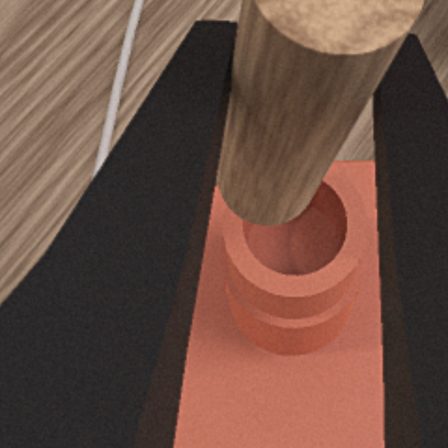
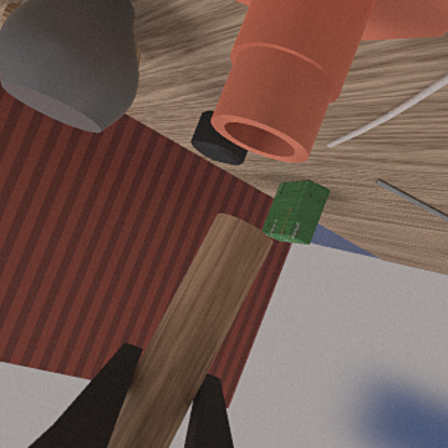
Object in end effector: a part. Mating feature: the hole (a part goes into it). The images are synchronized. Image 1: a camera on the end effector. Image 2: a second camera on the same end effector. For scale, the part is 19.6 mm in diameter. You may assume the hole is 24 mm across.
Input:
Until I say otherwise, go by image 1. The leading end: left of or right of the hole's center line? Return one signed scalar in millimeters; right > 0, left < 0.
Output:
-6
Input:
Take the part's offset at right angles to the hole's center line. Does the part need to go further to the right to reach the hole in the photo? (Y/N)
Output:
Y
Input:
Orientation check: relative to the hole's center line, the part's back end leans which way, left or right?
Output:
Right
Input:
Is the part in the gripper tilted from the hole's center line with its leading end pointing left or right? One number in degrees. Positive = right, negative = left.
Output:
-6
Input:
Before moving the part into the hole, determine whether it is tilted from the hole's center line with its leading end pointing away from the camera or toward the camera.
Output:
Away
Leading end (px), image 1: [267, 175]
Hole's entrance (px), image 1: [295, 222]
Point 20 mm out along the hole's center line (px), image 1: [296, 191]
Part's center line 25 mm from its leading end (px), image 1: [281, 134]
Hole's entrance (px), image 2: [259, 140]
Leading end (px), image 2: [245, 229]
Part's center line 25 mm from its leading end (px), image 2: [208, 300]
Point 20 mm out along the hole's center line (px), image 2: [236, 198]
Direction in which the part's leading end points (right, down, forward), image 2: [0.46, -0.88, 0.15]
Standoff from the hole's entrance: 28 mm
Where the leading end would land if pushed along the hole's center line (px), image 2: [276, 147]
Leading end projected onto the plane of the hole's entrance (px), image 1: [268, 221]
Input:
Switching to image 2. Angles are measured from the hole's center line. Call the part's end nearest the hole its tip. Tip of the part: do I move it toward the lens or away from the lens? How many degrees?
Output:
Toward the lens, 6°
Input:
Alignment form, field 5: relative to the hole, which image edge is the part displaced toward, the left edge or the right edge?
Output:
Right edge
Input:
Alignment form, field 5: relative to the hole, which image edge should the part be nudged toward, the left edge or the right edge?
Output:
Left edge
